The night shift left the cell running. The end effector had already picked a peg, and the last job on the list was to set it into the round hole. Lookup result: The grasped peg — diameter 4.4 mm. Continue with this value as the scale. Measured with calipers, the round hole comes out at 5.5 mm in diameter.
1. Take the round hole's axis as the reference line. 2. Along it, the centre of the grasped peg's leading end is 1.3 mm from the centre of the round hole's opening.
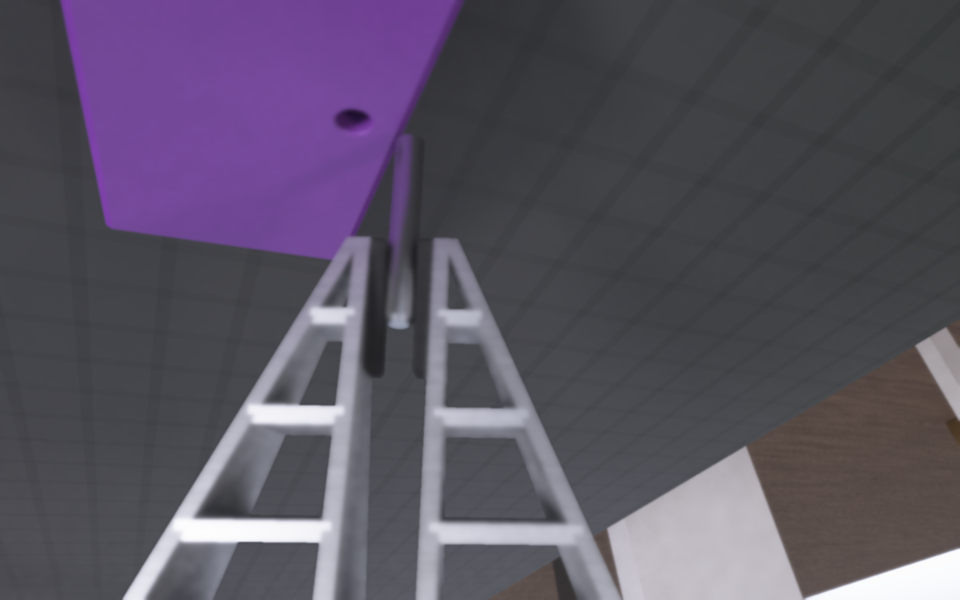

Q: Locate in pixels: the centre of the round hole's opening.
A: (353, 122)

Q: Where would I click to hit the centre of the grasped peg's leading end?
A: (410, 138)

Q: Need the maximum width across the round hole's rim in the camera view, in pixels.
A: 37 px

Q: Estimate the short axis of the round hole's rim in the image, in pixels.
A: 23 px

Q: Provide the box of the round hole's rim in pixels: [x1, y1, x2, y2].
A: [335, 110, 371, 134]

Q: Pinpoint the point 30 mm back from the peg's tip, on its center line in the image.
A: (399, 315)

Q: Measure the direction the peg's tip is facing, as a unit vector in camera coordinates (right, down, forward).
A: [0.01, -0.91, 0.40]

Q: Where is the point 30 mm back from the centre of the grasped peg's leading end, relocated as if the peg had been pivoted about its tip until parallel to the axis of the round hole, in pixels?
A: (410, 315)

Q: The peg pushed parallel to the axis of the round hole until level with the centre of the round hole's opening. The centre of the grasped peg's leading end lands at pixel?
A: (410, 132)

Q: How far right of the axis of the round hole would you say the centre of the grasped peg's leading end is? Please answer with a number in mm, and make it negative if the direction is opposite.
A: 9

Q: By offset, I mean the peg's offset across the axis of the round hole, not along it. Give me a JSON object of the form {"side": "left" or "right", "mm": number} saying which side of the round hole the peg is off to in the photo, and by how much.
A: {"side": "right", "mm": 9}

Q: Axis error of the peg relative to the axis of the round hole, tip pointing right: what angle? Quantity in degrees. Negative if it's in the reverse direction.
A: 3

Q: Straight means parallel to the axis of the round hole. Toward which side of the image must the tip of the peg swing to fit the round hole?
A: Left

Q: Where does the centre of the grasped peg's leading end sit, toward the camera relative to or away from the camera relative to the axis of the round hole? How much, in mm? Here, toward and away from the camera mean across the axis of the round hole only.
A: Away, 2 mm

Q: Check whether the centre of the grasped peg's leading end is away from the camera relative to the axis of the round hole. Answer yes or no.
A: Yes

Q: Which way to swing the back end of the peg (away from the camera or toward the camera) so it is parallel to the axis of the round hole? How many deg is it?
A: Toward, 1°

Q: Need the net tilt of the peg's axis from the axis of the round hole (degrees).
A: 3°
